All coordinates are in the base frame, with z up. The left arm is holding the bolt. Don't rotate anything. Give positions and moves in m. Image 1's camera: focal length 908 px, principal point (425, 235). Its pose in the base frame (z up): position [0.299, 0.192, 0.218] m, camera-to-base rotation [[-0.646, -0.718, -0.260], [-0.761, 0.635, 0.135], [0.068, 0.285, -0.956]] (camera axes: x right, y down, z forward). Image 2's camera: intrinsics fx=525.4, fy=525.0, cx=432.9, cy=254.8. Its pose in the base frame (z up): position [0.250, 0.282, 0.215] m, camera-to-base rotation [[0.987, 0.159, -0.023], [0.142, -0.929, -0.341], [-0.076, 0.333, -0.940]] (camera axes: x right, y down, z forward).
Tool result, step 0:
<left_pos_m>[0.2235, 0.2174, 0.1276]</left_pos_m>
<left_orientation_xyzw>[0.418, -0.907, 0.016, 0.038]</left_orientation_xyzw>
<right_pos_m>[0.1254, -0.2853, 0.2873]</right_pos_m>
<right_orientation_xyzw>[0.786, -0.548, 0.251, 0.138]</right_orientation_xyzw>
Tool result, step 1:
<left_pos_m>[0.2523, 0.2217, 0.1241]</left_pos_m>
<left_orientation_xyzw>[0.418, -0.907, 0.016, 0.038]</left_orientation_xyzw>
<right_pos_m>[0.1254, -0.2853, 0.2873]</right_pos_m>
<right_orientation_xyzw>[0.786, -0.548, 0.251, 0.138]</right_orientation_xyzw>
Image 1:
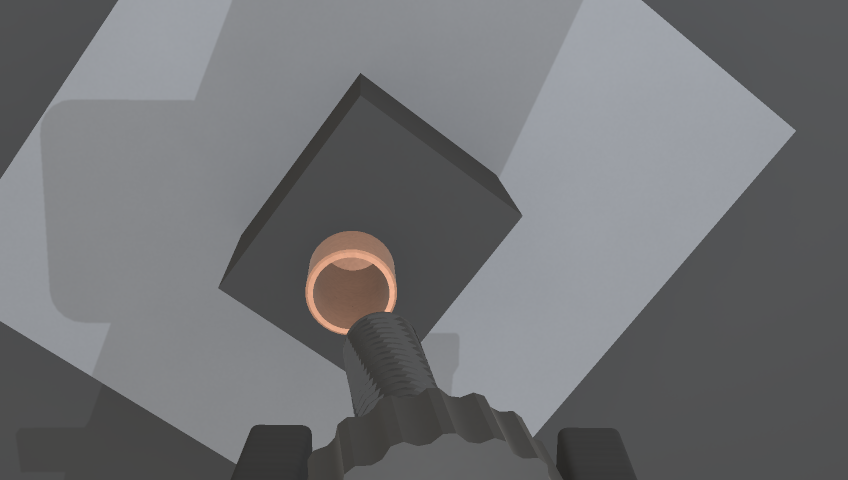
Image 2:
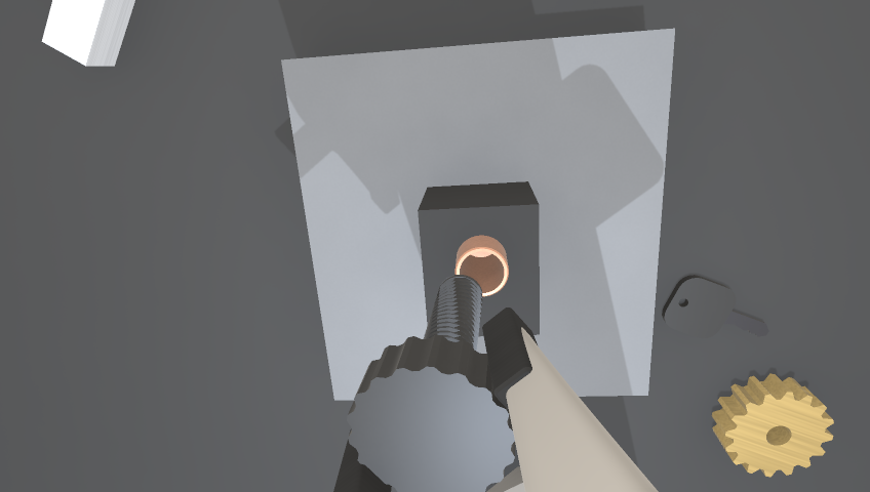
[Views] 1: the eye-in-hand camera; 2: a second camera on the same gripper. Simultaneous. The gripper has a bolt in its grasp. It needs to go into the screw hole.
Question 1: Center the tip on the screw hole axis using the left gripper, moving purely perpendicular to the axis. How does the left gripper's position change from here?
[0.0055, 0.0013, 0.0000]
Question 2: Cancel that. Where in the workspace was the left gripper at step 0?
[0.2235, 0.2174, 0.1276]
